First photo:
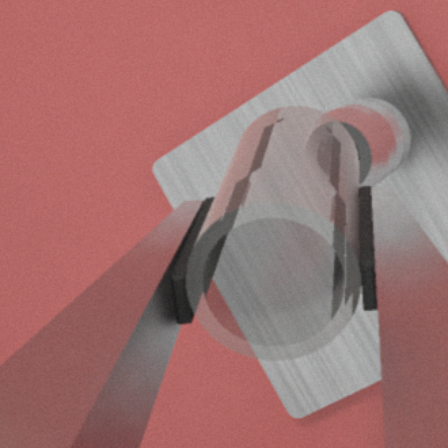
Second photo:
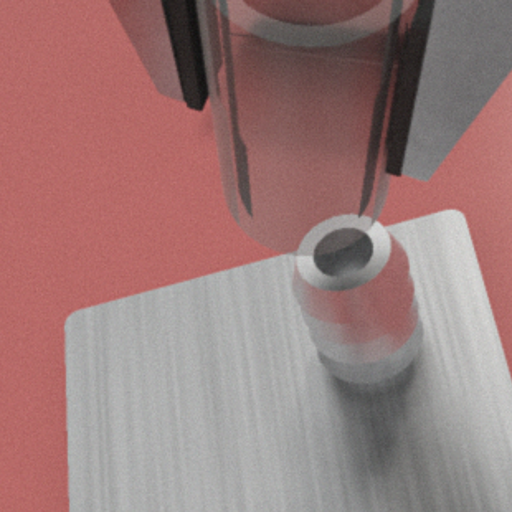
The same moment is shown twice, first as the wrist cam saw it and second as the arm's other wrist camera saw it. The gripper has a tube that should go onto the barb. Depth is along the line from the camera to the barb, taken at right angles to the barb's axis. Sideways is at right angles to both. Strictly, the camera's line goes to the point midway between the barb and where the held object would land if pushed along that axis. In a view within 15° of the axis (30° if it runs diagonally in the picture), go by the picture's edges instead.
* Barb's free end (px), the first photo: [338, 156]
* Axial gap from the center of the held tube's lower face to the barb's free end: 13.1 mm
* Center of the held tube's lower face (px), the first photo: [296, 164]
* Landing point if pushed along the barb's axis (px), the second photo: [326, 243]
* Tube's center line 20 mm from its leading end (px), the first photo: [288, 210]
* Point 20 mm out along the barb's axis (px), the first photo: [297, 178]
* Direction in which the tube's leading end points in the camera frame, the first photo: [-0.03, -0.25, 0.97]
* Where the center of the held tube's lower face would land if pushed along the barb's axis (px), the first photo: [323, 151]
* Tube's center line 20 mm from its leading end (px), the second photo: [307, 89]
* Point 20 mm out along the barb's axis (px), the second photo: [311, 148]
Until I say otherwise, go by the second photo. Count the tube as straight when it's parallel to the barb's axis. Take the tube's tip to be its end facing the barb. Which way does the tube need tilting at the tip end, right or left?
Right
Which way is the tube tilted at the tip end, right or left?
Left
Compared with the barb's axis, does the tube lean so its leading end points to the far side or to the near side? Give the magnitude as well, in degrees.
18 degrees to the far side
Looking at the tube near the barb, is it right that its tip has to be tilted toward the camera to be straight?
Yes
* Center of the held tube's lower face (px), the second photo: [305, 179]
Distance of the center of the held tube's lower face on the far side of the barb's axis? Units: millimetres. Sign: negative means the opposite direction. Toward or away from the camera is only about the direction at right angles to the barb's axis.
2.4
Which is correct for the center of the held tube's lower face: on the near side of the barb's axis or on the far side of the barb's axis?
Far side
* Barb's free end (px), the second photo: [343, 252]
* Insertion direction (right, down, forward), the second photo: [0.24, 0.44, 0.86]
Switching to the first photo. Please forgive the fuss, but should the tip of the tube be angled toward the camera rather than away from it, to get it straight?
Yes
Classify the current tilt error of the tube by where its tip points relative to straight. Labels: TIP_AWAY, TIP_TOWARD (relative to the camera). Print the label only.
TIP_AWAY
